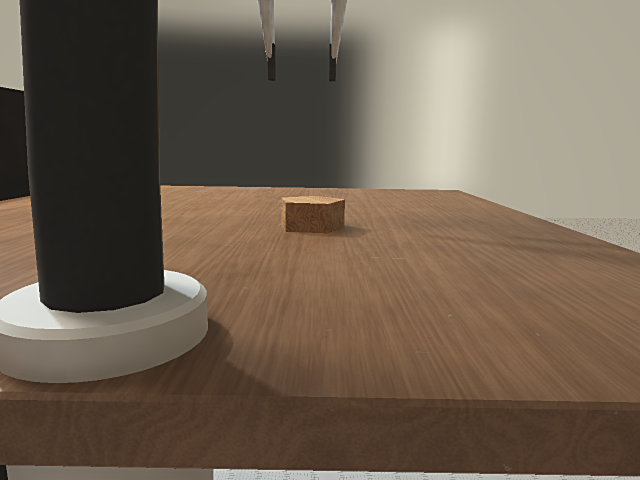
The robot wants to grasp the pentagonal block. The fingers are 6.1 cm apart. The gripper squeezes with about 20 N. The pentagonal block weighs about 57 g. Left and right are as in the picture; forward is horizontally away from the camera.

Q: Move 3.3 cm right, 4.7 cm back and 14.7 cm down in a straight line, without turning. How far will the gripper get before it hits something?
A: About 13.9 cm
